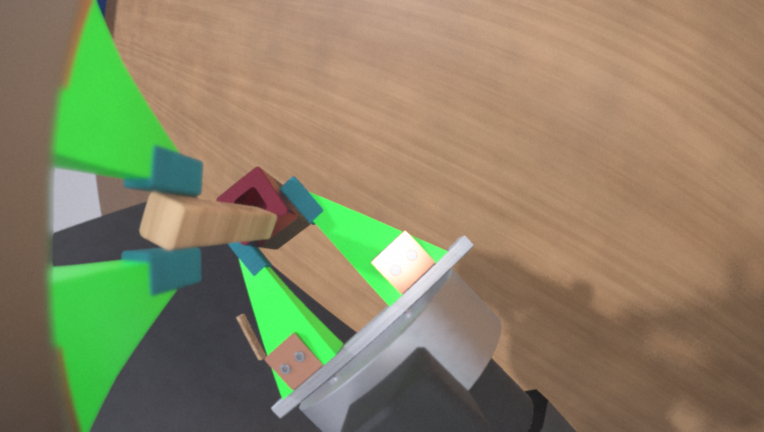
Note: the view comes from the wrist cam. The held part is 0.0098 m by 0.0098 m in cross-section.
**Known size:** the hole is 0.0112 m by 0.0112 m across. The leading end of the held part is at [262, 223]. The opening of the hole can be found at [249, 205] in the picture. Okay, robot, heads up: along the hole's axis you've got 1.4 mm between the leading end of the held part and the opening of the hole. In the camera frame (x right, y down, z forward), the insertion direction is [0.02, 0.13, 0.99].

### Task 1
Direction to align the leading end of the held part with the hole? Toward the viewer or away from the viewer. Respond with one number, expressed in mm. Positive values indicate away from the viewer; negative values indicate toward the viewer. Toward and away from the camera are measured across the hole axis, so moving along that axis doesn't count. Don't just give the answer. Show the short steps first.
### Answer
Tip at [262, 223], hole at [249, 205]
Gap along the axis ≈ 1.4 mm
Pushed straight in, it lands at [263, 223]
Its miss has a component of 19.0 px toward the viewer
Scale that way ≈ 2.39 px/mm
Offset = 19.0 / 2.39 = 7.9 mm
So: +7.9
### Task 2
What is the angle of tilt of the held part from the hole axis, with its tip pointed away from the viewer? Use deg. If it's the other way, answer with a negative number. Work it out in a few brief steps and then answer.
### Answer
If it were straight, the held part would be seen about 22° from end-on
It's seen about 19° from end-on
Its tail end leans 22 - 19 = 3° toward the viewer, so its tip points away from the viewer
So: +3
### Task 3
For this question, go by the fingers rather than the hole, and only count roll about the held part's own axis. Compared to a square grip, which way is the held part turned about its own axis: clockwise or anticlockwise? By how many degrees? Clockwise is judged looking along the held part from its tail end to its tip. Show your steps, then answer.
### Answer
Across its tip, its midline runs from [257, 235] to [266, 210]
Square in the fingers, that would run from [261, 236] to [262, 209]
So it's rolled about 19° clockwise
So: clockwise, 19°
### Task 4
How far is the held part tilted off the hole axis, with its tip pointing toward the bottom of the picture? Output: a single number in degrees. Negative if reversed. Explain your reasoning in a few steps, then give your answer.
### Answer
Tip at [262, 223]
50 mm back along its center line: [195, 221]
If it were straight, that would be at [193, 199]
The difference has a component of 19.8 px toward the bottom of the picture
At about 4.11 px/mm, that's 19.8 / 4.11 = 4.8 mm
Its tail end leans asin(4.8 / 50) = 6° that way, so its tip points toward the top of the picture
So: -6
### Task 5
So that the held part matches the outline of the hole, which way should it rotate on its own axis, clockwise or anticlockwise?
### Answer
clockwise
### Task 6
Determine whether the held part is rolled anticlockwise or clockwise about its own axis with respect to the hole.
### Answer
anticlockwise
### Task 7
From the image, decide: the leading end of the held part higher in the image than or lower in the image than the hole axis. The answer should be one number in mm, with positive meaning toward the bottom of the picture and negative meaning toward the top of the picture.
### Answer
+4.6
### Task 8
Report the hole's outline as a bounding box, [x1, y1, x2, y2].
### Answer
[231, 185, 268, 225]
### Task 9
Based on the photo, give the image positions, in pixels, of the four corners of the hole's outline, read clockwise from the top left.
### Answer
[231, 202], [253, 185], [268, 207], [246, 225]
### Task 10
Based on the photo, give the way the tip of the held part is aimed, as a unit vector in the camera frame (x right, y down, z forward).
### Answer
[0.00, 0.03, 1.00]
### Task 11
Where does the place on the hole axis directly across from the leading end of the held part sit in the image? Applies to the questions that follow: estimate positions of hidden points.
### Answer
[248, 204]
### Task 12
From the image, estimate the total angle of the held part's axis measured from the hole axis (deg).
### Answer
6°
